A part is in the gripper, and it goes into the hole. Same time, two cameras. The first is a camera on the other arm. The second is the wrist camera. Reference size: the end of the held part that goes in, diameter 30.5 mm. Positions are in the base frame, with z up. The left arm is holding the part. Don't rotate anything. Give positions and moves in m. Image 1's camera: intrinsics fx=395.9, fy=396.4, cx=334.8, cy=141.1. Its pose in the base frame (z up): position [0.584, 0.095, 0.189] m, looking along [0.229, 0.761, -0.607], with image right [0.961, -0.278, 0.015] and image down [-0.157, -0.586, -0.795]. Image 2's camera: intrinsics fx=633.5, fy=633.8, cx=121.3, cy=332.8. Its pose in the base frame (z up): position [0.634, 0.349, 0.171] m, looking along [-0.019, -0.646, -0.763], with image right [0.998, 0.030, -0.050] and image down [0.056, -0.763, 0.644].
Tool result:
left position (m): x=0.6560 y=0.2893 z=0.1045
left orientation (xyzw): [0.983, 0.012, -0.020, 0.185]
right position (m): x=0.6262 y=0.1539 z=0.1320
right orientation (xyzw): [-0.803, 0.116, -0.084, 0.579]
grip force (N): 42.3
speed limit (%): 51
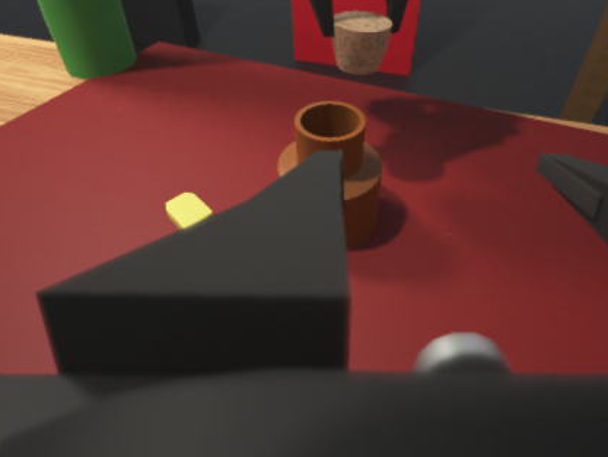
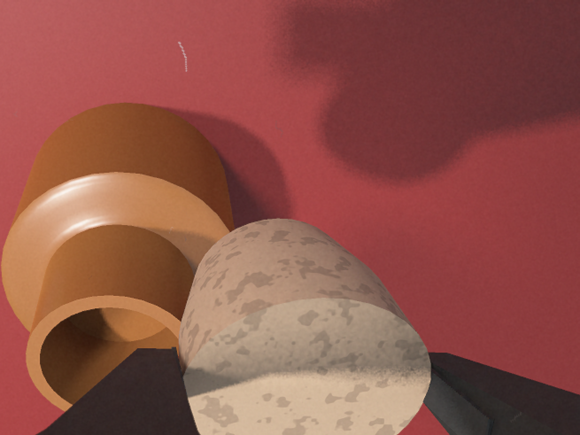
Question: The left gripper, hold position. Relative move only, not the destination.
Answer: x=0.0000 y=0.0000 z=0.0000
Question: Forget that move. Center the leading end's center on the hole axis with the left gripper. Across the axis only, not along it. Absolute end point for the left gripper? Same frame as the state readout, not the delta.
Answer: x=0.6307 y=0.2576 z=0.1045
